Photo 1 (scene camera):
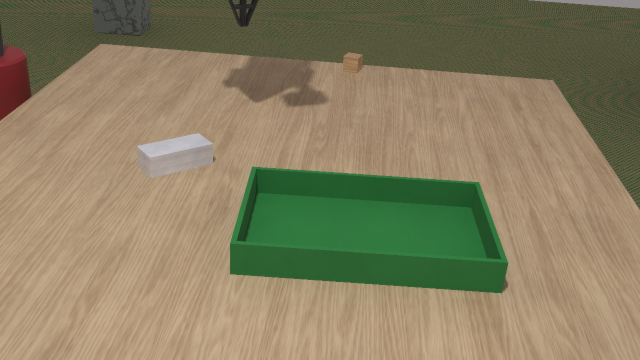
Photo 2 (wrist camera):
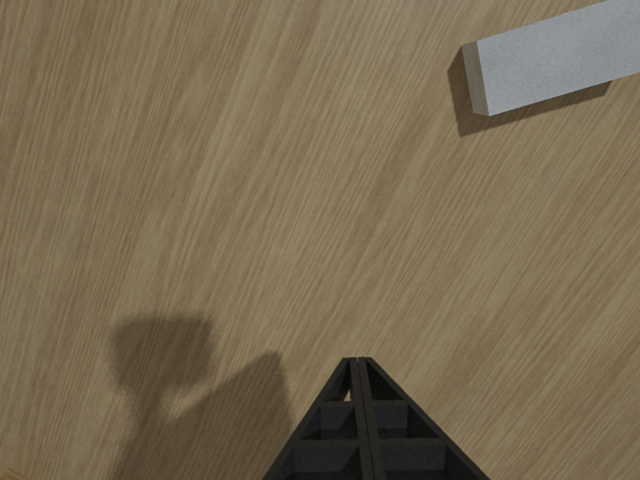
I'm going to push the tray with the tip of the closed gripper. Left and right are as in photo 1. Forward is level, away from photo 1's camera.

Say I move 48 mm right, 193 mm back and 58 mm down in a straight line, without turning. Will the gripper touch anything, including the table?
No
